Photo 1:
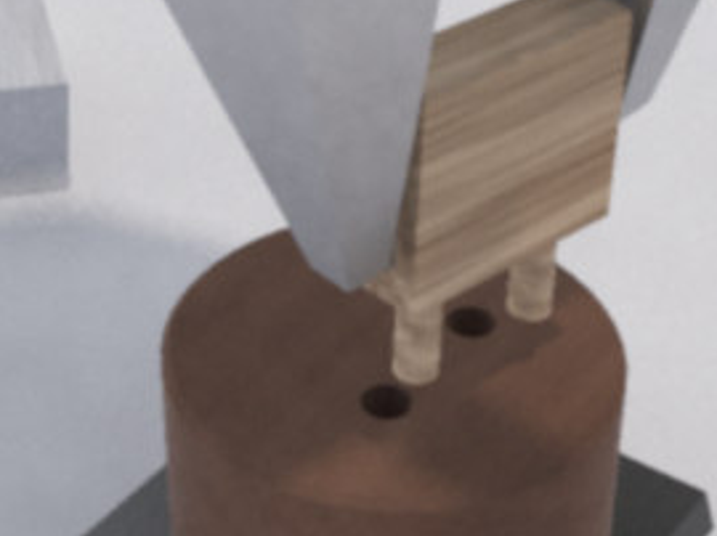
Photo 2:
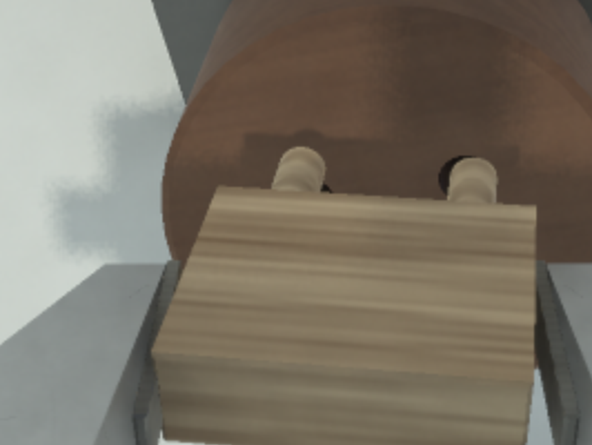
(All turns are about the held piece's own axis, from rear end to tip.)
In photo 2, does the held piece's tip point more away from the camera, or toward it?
away

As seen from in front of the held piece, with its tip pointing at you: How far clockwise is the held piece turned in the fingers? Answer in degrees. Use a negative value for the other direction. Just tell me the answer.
0
